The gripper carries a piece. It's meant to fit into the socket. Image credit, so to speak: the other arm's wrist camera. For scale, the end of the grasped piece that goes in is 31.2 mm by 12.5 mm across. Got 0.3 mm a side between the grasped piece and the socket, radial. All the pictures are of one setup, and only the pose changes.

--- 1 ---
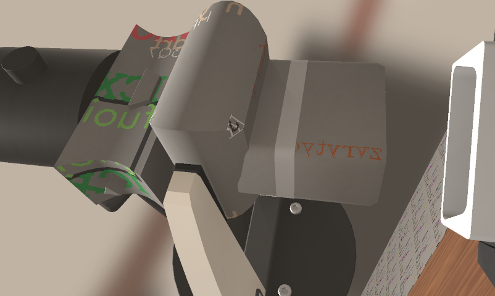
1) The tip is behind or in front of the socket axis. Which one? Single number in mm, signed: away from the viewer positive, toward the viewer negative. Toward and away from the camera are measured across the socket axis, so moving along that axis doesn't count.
0.7
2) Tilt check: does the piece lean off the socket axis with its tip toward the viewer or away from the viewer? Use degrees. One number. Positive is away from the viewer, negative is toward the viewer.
0
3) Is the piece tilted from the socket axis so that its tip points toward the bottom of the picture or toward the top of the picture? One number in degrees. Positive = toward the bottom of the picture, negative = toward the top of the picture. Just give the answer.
0
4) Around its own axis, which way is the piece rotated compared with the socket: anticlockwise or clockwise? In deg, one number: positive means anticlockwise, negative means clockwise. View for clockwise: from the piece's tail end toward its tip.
33
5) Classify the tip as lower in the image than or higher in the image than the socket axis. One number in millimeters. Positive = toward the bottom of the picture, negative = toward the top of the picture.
-2.1
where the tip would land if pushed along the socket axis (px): (458, 130)

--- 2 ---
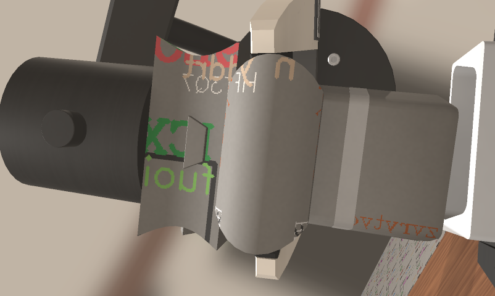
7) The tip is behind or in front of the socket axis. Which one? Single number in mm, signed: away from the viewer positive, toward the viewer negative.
1.2
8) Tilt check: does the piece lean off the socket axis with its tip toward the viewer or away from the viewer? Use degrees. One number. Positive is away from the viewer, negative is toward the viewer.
0
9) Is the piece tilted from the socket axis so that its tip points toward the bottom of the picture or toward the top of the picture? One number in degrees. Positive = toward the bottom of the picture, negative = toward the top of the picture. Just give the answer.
2
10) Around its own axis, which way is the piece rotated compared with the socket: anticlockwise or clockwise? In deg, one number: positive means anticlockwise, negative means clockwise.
-3
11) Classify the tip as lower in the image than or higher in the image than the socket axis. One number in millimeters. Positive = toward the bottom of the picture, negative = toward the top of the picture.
6.1
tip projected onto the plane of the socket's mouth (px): (453, 172)

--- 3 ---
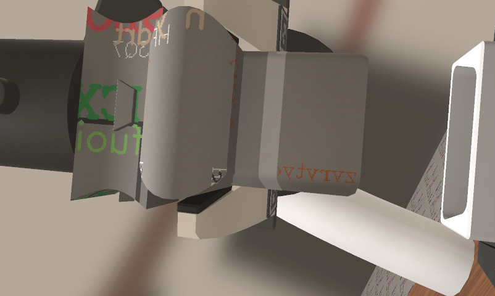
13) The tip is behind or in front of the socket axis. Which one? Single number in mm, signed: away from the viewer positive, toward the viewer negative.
0.7
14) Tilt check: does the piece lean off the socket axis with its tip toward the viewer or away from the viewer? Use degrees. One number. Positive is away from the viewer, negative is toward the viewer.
0
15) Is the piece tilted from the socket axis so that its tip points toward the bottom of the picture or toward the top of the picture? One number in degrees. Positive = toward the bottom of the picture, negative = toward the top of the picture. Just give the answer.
0
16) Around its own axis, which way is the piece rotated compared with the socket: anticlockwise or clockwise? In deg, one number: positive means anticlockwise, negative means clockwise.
1
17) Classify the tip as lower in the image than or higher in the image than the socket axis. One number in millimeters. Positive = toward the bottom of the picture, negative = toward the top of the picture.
-2.4
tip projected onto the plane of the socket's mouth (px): (458, 129)

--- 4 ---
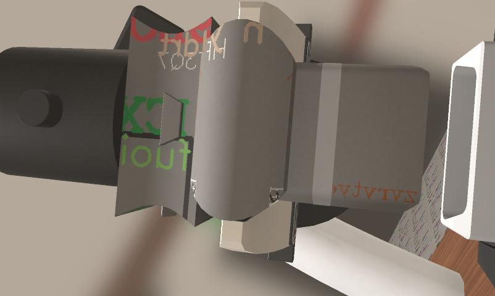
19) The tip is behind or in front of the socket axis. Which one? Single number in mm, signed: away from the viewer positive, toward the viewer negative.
0.0
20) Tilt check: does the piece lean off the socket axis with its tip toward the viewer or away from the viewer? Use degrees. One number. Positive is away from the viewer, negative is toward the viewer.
0
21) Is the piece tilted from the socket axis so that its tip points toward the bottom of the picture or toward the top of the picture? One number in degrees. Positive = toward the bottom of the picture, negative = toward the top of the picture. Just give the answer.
0
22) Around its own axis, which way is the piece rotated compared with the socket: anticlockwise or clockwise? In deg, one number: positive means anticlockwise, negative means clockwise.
0
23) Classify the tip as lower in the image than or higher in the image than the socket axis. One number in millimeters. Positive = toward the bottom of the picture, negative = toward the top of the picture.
0.0
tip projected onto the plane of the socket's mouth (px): (458, 141)

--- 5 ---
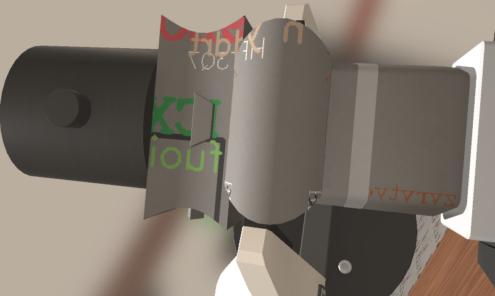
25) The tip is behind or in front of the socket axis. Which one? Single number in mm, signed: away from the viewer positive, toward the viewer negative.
0.0
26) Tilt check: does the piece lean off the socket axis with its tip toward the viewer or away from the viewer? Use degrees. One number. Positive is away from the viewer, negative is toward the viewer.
0
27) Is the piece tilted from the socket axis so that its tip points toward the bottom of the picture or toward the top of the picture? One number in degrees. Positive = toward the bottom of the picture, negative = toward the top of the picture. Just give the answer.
0
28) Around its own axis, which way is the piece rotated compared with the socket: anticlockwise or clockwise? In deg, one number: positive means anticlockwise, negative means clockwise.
0
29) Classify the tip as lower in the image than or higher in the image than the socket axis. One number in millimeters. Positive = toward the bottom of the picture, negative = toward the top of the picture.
-0.1
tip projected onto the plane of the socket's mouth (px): (458, 141)

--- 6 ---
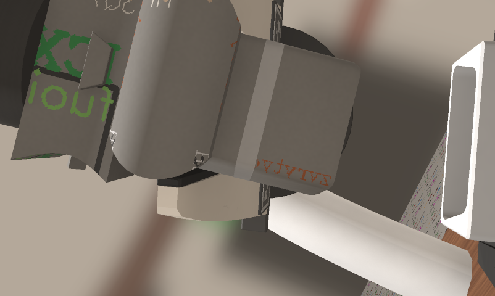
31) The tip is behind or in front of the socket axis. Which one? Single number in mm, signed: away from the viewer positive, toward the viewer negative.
2.3
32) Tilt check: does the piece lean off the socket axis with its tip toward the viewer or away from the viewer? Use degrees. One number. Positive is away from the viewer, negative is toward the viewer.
13
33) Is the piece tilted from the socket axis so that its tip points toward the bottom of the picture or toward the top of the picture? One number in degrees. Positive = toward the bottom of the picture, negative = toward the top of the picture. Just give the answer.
10
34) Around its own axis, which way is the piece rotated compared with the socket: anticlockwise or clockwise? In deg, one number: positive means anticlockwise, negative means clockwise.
0
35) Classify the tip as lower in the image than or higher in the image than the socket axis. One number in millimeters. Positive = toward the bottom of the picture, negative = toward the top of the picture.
-1.0
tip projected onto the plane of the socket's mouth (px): (455, 136)

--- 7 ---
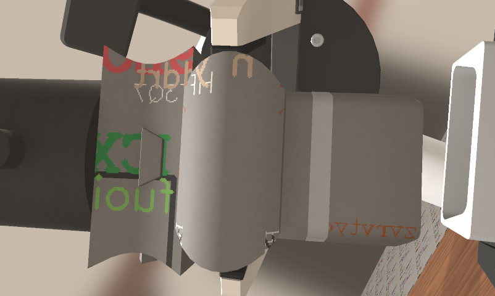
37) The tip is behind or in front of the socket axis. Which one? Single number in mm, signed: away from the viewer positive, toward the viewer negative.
-2.4
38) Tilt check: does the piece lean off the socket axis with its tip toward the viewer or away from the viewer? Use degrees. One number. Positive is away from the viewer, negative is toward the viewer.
5
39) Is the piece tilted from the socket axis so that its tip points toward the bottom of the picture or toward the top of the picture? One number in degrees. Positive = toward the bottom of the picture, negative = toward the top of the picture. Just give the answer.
-2
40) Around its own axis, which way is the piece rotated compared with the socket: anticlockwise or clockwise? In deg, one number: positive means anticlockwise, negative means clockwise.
2
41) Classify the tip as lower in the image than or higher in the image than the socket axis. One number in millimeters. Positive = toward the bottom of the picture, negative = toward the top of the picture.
6.1
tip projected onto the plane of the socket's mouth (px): (460, 173)

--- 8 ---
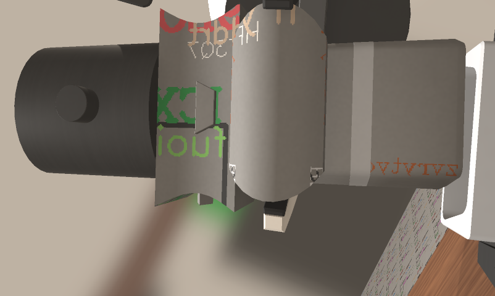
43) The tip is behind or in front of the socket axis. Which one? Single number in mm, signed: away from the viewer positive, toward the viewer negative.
0.8
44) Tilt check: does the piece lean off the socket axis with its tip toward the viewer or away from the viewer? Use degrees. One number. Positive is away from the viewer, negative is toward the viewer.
-2
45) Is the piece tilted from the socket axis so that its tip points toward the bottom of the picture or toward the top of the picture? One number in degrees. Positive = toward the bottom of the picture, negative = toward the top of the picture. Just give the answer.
-3
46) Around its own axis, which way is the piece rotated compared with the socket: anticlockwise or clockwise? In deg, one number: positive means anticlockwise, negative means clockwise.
-1
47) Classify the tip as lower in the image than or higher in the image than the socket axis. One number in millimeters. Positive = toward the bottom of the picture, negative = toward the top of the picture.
-5.6
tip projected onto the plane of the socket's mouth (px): (460, 112)
